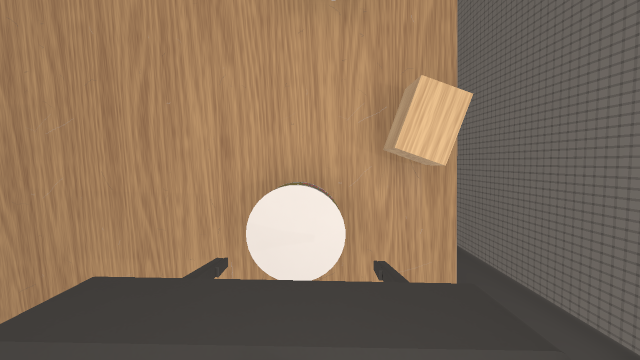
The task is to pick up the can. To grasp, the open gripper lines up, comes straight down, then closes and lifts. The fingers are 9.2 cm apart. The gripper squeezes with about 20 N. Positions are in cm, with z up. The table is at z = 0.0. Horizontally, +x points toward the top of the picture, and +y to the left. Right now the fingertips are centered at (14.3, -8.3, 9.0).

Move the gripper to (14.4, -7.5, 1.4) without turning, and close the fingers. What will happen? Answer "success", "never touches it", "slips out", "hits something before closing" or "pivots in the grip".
success
